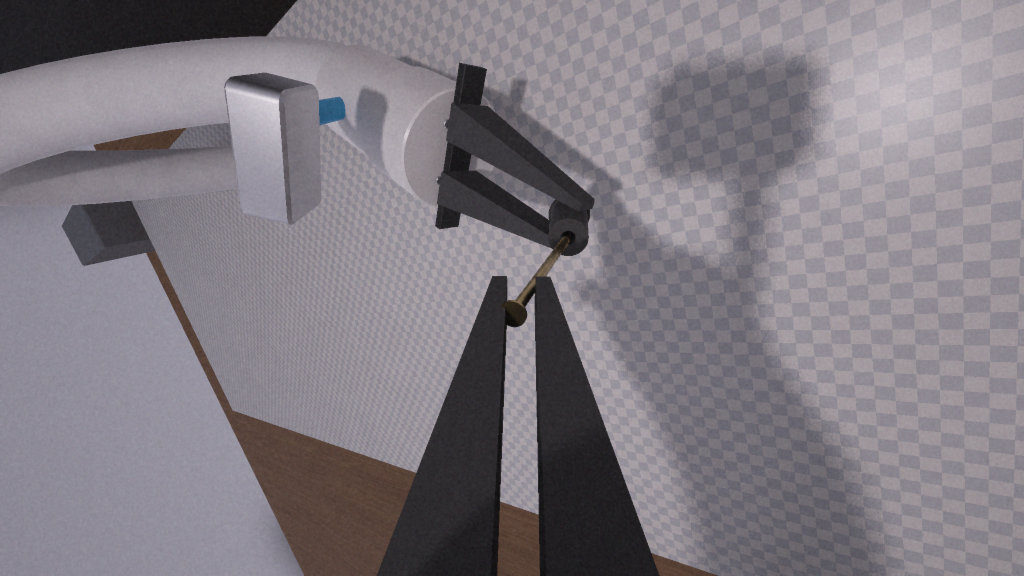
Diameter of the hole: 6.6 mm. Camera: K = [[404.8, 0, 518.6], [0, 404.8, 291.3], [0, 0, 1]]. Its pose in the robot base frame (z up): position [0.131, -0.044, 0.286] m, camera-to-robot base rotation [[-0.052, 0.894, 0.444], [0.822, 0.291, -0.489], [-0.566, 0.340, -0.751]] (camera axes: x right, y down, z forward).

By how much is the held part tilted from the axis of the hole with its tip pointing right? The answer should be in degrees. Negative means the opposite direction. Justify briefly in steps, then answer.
Tip at (568, 236)
50 mm back along its center line: (539, 276)
If it were straight, that would be at (565, 295)
The difference has a component of 26.8 px left
At about 2.93 px/mm, that's 26.8 / 2.93 = 9.1 mm
Its rear end leans asin(9.1 / 50) = 10° that way, so its tip points right
Answer: 10

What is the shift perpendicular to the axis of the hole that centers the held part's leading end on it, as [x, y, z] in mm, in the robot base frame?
[1.2, 0.1, -0.2]

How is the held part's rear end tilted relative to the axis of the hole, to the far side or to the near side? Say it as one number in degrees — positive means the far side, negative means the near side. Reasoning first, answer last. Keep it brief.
Tip at (568, 236)
50 mm back along its center line: (539, 276)
If it were straight, that would be at (565, 295)
The difference has a component of 15.4 px to the near side
At about 2.53 px/mm, that's 15.4 / 2.53 = 6.1 mm
Its rear end leans asin(6.1 / 50) = 7° that way, so its tip points to the far side
Answer: -7

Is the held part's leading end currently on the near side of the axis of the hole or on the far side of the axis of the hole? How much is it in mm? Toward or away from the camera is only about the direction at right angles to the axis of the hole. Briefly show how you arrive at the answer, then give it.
Tip at (568, 236), hole at (568, 237)
Gap along the axis ≈ 1.8 mm
Pushed straight in, it lands at (568, 235)
Its miss has a component of 2.6 px to the near side
Scale that way ≈ 2.05 px/mm
Offset = 2.6 / 2.05 = 1.3 mm
Answer: 1.3 mm to the near side

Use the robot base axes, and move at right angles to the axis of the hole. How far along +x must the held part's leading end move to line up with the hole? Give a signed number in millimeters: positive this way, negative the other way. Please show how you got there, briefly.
Move right ≈ 0.1 mm, along [-0.07, 0.88, -0.46]
Move to the far side ≈ 1.2 mm, along [0.99, 0.02, -0.11]
x: 0.1 × -0.07 + 1.2 × 0.99 = 1.2 mm
Answer: 1.2

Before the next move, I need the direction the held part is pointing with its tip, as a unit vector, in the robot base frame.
[0.02, -0.29, -0.96]

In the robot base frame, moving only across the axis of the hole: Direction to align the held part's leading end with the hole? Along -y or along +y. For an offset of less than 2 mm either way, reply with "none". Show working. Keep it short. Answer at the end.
Move right ≈ 0.1 mm, along [-0.07, 0.88, -0.46]
Move to the far side ≈ 1.2 mm, along [0.99, 0.02, -0.11]
y: 0.1 × 0.88 + 1.2 × 0.02 = 0.1 mm
Answer: none

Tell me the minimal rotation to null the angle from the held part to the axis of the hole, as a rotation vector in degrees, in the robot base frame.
[-11, 6, -2]

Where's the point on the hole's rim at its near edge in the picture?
(568, 231)

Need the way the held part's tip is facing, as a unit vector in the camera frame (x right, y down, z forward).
[0.30, -0.39, 0.87]
